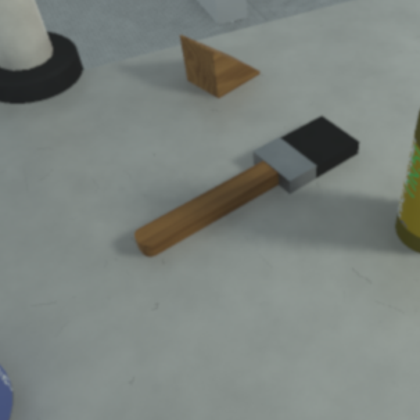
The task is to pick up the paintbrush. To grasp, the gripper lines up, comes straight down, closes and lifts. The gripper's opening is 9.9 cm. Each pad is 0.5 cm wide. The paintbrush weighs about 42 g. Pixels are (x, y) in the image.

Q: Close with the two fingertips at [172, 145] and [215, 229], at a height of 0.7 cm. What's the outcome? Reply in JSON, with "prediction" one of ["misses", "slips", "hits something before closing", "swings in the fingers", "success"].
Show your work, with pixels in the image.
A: Way in: clear.
The fingers overlap it by 0.5 cm from their tips.
Width at the pads: 1.7 cm
Once gripped, the pads press on it head-on.
Weight: about 42 g
Center of mass: [268, 174], 5.7 cm horizontally from the middle of where it's gripped
The pads can hold that.
Answer: {"prediction": "success"}
